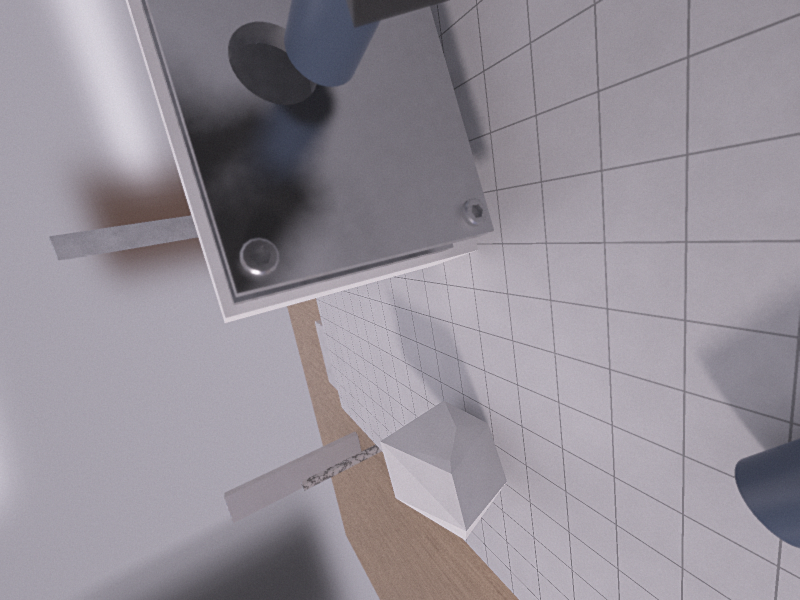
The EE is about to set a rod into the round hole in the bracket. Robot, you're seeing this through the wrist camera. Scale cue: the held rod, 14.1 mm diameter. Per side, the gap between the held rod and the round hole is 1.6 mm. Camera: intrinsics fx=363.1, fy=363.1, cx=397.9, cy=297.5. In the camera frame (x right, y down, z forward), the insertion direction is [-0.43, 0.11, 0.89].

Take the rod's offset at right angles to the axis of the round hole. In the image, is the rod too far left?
No

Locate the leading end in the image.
[321, 51]

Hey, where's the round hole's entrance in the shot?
[274, 63]

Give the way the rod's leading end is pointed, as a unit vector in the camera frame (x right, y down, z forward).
[-0.44, 0.11, 0.89]

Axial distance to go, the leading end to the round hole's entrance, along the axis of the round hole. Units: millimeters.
7.3 mm

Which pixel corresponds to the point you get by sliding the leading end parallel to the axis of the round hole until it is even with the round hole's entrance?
[313, 75]

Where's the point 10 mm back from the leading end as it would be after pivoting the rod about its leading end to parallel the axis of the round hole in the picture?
[336, 8]
